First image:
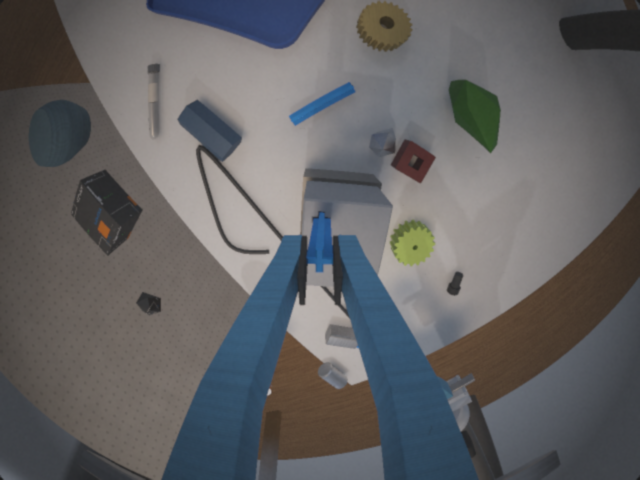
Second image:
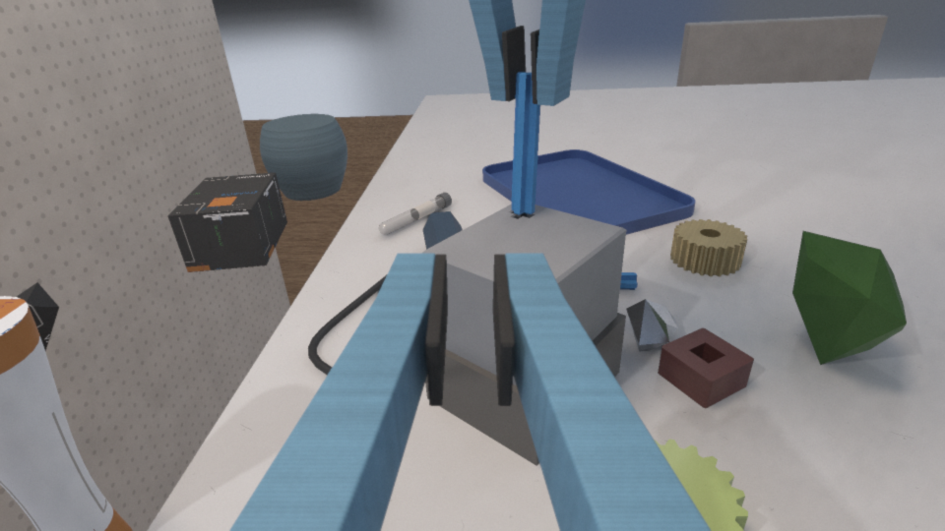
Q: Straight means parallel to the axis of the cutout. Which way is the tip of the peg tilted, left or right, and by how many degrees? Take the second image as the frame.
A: Left, 2 degrees

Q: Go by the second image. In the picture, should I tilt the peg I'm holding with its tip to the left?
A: No

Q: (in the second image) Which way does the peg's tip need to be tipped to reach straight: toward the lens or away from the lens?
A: Away from the lens, by 7°.

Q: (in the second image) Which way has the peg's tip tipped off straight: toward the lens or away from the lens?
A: Toward the lens, by 7°.
